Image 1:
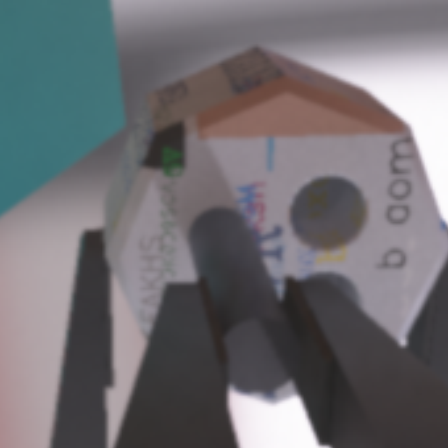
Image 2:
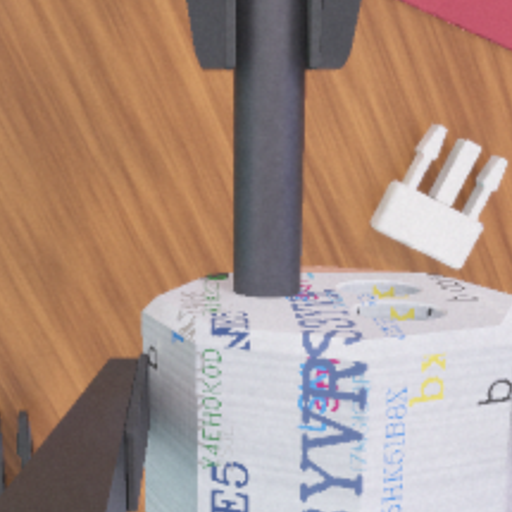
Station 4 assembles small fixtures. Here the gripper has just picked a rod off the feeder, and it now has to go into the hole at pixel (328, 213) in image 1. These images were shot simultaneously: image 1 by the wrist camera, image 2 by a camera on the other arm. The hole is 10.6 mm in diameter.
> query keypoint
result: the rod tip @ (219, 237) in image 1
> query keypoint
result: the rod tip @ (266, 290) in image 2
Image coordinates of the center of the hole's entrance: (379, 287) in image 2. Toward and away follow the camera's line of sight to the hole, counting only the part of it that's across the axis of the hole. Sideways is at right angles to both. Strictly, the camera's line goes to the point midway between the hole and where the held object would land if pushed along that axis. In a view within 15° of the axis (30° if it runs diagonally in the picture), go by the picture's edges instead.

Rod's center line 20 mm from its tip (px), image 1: (236, 288)
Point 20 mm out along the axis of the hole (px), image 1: (361, 261)
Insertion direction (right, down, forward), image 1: [-0.01, -0.37, 0.93]
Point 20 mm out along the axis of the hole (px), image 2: (386, 130)
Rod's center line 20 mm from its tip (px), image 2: (269, 130)
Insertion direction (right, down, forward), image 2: [0.00, 0.97, 0.25]
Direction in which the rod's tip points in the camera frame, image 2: [0.00, 0.97, 0.25]
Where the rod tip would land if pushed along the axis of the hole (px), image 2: (266, 292)
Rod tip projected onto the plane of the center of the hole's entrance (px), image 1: (219, 236)
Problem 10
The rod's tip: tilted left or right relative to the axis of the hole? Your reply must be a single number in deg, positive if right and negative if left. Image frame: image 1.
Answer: 0
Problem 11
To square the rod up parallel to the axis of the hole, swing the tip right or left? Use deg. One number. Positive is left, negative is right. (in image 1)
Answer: 0
